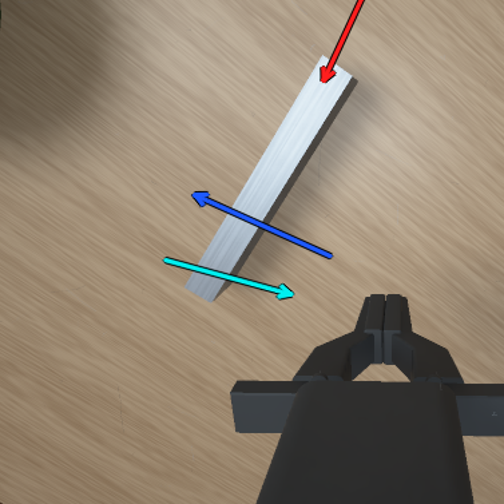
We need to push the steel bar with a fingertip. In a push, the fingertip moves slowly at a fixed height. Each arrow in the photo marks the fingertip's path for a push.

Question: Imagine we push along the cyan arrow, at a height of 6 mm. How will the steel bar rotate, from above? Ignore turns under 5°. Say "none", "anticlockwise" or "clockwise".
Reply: anticlockwise
